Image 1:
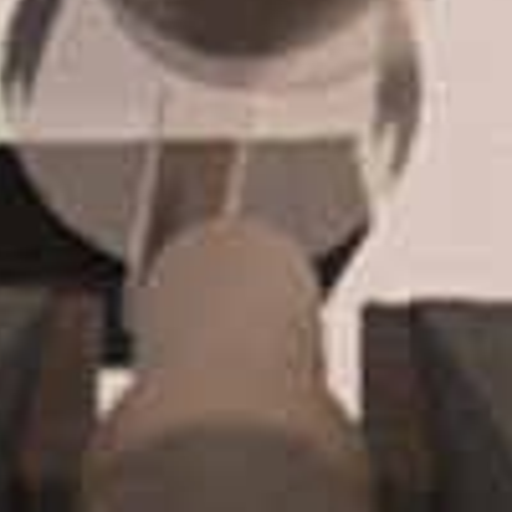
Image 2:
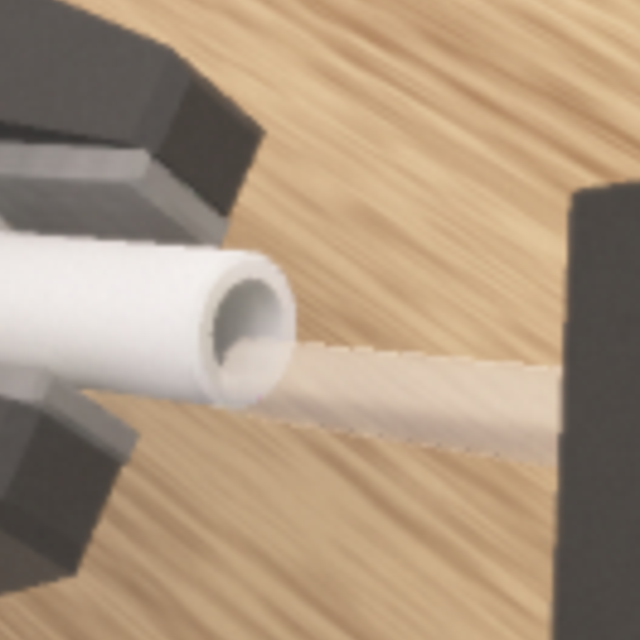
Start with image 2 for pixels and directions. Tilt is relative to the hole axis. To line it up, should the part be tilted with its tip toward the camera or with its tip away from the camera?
Tilt it 13° with its tip away from the camera.

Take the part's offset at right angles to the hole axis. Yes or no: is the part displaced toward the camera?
Yes

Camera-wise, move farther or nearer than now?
Farther

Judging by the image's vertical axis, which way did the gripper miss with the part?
Down

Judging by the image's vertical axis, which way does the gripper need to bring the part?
Up
